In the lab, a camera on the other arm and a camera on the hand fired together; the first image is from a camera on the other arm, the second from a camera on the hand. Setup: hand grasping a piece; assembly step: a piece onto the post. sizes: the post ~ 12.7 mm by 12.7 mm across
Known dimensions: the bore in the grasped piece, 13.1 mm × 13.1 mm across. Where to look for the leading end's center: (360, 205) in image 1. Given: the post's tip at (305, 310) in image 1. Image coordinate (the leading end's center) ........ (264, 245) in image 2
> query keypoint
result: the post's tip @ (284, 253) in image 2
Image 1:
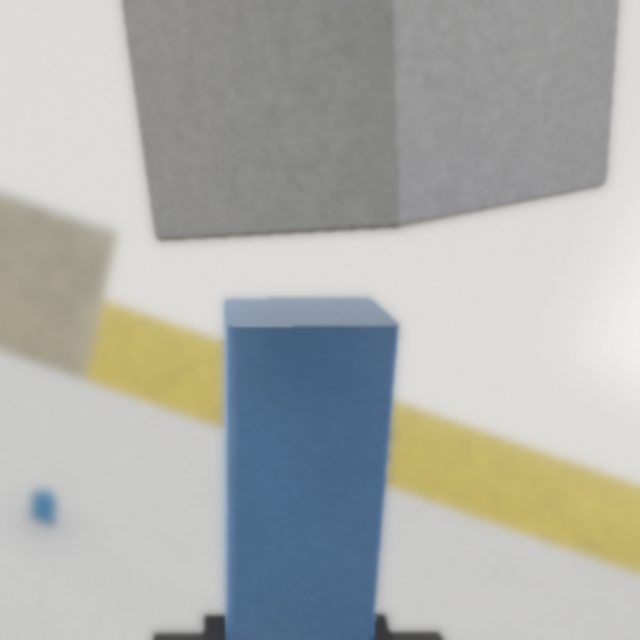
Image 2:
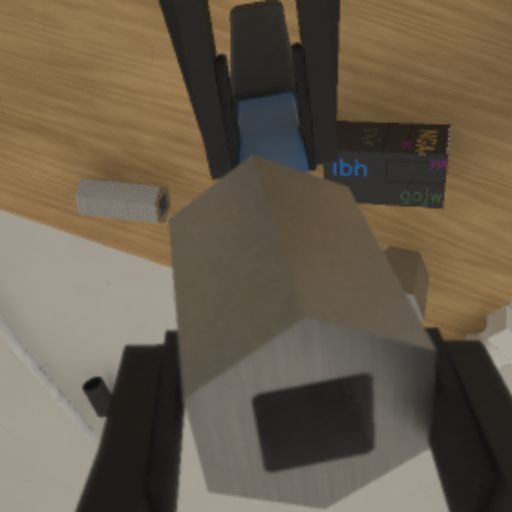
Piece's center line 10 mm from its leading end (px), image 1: (353, 33)
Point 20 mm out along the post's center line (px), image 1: (316, 11)
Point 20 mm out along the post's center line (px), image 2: (293, 330)
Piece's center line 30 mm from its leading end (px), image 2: (303, 380)
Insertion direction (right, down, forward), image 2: [-0.04, -0.61, 0.79]
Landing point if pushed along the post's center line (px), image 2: (262, 218)
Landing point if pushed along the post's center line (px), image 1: (353, 329)
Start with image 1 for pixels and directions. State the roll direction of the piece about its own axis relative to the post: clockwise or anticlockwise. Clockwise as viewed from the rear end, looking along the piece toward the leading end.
Clockwise
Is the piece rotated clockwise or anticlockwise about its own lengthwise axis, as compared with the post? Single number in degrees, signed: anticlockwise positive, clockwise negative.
-2
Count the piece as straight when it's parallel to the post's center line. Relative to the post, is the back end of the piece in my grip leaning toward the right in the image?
No
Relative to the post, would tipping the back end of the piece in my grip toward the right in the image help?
Yes
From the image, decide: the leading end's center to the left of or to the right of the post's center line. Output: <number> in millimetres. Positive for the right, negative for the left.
3.6
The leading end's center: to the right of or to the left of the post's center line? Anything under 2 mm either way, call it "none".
Right
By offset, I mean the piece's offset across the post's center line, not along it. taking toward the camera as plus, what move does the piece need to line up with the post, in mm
-7.1 mm
